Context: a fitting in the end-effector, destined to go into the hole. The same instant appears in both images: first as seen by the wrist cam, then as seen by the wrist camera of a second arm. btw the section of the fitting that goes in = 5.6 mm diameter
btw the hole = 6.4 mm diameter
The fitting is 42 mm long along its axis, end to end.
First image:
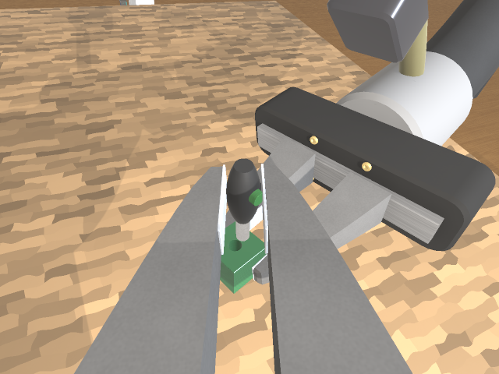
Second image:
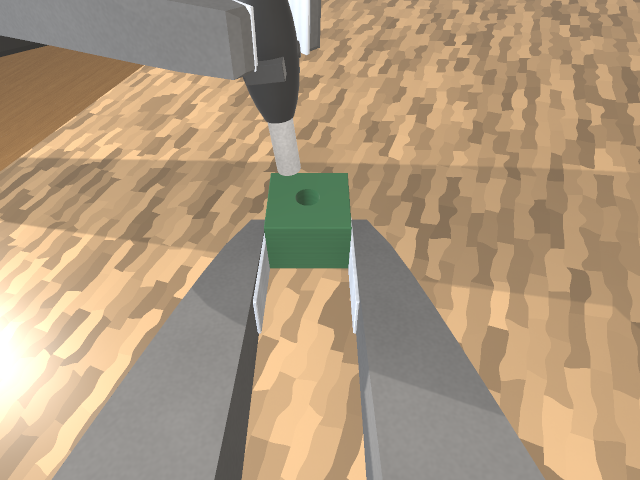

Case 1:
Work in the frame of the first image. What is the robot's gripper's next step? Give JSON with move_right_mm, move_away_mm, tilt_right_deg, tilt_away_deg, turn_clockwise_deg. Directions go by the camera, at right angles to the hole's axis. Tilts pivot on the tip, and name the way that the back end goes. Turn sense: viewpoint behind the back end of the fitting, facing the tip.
{"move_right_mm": -3.4, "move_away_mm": 2.5, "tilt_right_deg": 0, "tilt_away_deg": 9, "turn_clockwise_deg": 0}
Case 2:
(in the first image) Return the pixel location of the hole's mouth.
[234, 245]
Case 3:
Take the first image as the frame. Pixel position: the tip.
[242, 235]
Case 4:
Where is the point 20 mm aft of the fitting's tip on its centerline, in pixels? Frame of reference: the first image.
[243, 207]
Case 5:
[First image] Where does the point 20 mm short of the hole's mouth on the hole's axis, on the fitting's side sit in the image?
[234, 213]
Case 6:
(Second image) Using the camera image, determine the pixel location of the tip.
[289, 169]
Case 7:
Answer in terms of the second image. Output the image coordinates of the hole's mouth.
[307, 197]
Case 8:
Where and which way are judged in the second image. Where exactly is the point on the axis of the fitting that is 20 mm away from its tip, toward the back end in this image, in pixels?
[273, 86]
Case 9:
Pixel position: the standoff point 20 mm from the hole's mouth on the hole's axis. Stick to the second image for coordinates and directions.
[305, 129]
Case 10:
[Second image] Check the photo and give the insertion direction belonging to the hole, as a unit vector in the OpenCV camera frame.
[0.00, 0.66, 0.75]
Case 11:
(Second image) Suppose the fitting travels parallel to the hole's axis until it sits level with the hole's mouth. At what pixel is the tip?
[291, 199]
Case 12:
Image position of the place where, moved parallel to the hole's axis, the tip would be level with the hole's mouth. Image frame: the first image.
[242, 249]
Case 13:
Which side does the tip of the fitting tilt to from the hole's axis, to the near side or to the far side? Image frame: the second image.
Near side
